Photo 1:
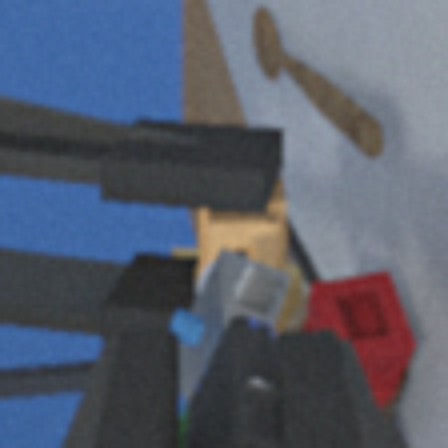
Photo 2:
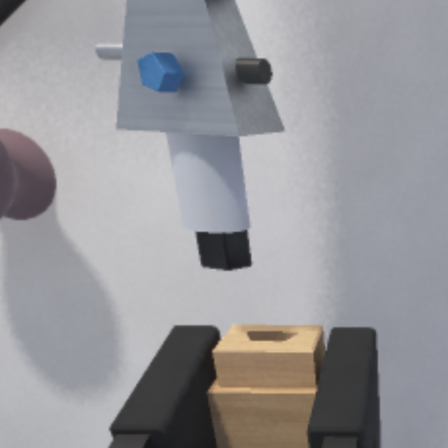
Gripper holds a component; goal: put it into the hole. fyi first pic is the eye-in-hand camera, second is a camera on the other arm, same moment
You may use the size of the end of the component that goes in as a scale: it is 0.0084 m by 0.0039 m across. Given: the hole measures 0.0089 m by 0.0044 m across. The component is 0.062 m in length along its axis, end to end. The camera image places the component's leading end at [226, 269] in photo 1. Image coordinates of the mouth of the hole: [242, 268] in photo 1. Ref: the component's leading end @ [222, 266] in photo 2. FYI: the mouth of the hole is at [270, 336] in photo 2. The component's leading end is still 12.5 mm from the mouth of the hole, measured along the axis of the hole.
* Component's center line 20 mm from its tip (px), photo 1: [226, 326]
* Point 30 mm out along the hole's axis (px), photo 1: [246, 351]
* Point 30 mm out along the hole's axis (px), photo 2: [246, 138]
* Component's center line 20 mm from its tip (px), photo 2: [200, 119]
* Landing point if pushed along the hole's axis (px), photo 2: [234, 342]
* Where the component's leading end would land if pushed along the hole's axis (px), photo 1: [225, 239]
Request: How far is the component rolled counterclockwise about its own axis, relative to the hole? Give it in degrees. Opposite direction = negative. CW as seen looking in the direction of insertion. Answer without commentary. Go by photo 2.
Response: -22.1
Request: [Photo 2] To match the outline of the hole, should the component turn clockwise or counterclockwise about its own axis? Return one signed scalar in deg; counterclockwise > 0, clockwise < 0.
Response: 22.1
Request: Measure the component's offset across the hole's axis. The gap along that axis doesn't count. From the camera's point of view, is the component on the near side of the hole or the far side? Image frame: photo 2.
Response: The near side.
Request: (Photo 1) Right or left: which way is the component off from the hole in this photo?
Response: It's off to the left.
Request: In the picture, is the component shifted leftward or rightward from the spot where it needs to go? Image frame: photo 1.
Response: It's shifted leftward.
